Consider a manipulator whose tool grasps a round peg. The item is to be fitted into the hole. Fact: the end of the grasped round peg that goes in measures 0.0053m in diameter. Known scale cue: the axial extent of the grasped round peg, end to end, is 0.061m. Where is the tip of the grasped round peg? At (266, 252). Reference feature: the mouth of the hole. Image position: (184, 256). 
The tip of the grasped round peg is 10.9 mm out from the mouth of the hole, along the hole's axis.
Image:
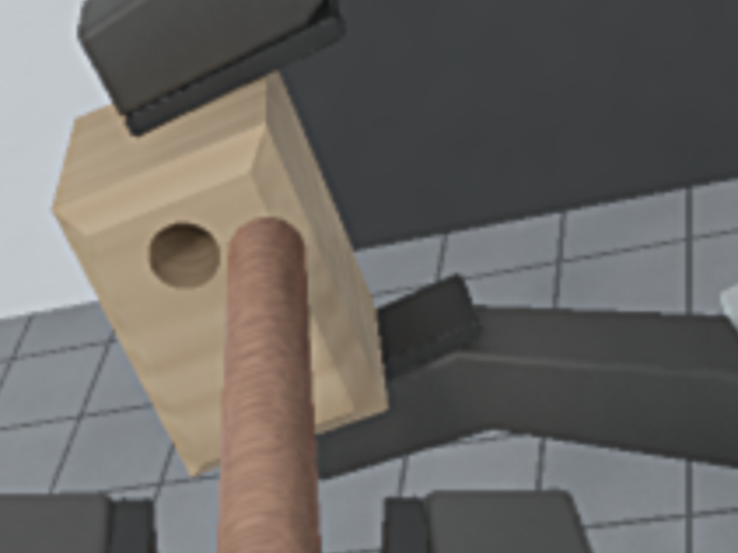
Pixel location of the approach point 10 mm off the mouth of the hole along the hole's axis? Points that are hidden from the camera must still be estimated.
(178, 318)
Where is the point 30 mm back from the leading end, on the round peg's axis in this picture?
(268, 502)
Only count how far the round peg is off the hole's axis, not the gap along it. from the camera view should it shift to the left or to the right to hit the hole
to the left
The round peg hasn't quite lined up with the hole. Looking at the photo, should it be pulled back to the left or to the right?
It should be pulled back to the left.
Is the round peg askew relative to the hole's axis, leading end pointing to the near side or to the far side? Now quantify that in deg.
0°
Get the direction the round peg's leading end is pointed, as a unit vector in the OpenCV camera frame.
[0.01, -0.57, 0.82]
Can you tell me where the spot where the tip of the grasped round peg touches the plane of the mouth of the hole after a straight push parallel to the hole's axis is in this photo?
(266, 187)
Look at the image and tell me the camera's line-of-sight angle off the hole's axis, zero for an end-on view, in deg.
26°
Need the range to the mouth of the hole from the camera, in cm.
12.2 cm
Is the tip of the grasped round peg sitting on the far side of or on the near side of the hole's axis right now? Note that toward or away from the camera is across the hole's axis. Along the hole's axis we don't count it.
near side
